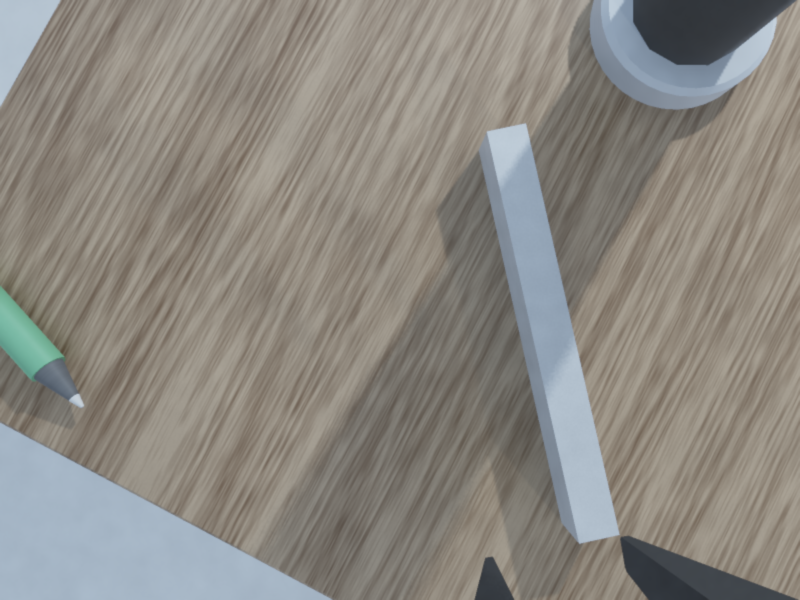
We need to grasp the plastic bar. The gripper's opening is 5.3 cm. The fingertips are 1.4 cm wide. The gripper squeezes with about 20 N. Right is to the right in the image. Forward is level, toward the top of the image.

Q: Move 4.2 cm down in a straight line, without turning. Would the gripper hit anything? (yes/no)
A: yes
